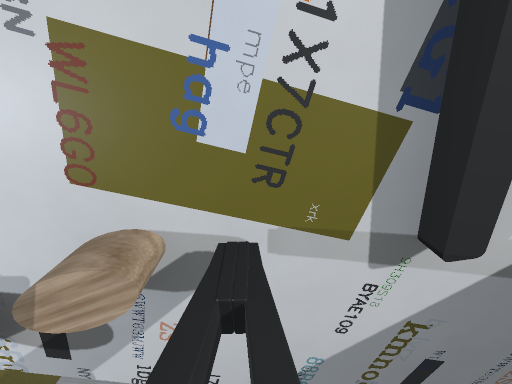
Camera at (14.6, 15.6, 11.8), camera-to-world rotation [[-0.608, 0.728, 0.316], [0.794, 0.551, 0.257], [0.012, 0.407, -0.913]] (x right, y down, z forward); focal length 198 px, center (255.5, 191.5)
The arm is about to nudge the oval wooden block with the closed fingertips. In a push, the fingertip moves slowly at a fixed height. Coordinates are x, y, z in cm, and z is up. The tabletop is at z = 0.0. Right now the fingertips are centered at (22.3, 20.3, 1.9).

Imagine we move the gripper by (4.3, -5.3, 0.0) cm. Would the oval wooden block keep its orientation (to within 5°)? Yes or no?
No
